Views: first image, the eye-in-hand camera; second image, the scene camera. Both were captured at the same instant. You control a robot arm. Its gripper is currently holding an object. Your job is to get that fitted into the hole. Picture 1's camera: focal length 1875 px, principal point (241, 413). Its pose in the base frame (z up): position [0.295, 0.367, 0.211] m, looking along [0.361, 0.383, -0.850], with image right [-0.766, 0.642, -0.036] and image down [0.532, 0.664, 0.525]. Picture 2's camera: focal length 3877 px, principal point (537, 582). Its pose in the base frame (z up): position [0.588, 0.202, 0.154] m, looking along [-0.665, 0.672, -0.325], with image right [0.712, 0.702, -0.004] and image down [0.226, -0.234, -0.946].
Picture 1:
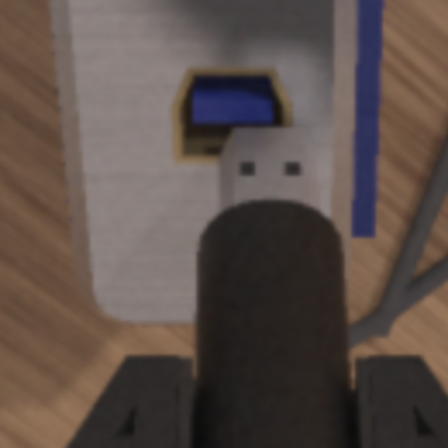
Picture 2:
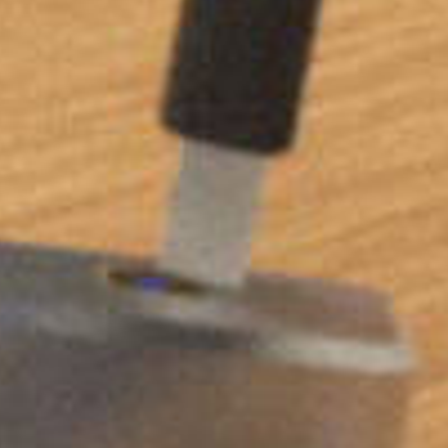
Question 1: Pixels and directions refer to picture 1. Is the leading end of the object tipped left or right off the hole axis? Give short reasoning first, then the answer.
Leading end at (268, 162)
30 mm back along its center line: (273, 420)
If it were straight, that would be at (258, 402)
The difference has a component of 15.5 px right
At about 14.4 px/mm, that's 15.5 / 14.4 = 1.1 mm
Its rear end leans asin(1.1 / 30) = 2° that way, so its leading end points left
So: left
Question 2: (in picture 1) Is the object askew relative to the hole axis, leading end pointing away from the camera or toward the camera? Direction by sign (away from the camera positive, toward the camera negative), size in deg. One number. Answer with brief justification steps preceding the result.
Leading end at (268, 162)
30 mm back along its center line: (273, 420)
If it were straight, that would be at (258, 402)
The difference has a component of 18.4 px away from the camera
At about 10.9 px/mm, that's 18.4 / 10.9 = 1.7 mm
Its rear end leans asin(1.7 / 30) = 3° that way, so its leading end points toward the camera
So: -3
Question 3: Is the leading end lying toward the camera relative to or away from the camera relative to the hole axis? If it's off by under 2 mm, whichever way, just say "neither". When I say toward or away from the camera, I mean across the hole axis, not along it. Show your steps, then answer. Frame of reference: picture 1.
Picture 1: leading end at (268, 162), hole at (232, 116)
Picture 2: leading end at (199, 273), hole at (152, 280)
Let g be the gap along the axis, d the offset away from picture 1's camera, and s the offset to the right in picture 1
s ≈ 3.1 mm
In picture 1 it looks 3.5 mm out along the axis: 0.53 g + 0.85 d - 0.02 s = 3.5
In picture 2 it looks 1.2 mm out along the axis: 0.97 g + 0.25 s = 1.2
Solving: g = 0.4 mm, d = 3.9 mm
So: away
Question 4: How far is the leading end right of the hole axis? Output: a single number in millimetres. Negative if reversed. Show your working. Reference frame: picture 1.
Leading end at (268, 162), hole at (232, 116)
Gap along the axis ≈ 0.5 mm
Pushed straight in, it lands at (268, 159)
Its miss has a component of 38.8 px right
Scale that way ≈ 12.39 px/mm
Offset = 38.8 / 12.39 = 3.1 mm
So: 3.1
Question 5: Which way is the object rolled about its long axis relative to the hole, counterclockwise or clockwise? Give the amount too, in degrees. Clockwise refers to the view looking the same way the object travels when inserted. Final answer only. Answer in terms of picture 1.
clockwise, 1 degree
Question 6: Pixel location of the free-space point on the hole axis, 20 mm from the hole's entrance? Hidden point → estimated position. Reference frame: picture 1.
(221, 264)
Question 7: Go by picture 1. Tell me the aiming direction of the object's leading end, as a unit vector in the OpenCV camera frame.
[0.00, -0.70, 0.72]
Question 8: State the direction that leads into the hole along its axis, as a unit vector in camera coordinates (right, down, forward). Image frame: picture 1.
[0.03, -0.65, 0.76]
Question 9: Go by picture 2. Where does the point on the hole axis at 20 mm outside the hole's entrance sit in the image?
(181, 52)
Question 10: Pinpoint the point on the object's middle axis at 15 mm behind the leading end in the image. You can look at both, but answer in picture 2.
(231, 104)
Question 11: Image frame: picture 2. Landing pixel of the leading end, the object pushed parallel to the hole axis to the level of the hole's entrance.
(198, 278)
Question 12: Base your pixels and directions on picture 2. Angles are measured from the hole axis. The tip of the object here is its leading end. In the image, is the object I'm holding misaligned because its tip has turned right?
No
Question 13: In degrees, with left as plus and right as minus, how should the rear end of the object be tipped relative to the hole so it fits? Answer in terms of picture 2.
+3°
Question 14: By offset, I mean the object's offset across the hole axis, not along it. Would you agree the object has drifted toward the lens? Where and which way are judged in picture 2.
No
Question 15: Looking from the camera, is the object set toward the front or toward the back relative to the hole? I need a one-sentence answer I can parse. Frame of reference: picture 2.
It is set toward the back.
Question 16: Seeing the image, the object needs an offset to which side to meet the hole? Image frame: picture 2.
The left
